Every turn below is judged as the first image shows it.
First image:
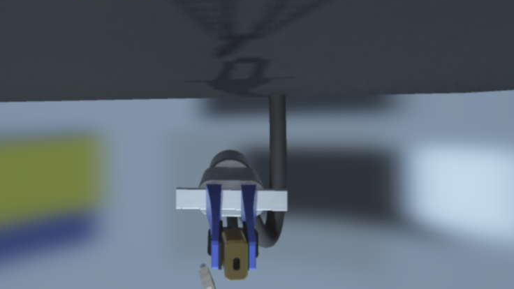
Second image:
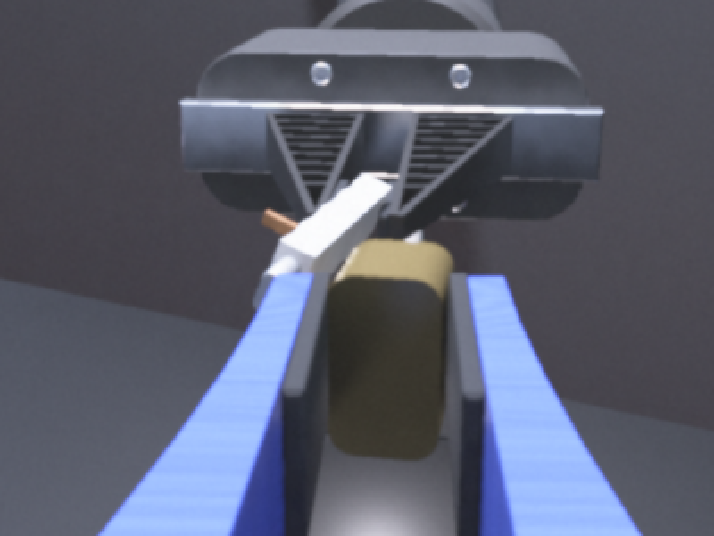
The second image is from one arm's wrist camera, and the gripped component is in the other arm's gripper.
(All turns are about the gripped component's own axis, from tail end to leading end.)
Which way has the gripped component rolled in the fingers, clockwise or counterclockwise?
counterclockwise
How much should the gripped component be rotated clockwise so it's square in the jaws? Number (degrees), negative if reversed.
22
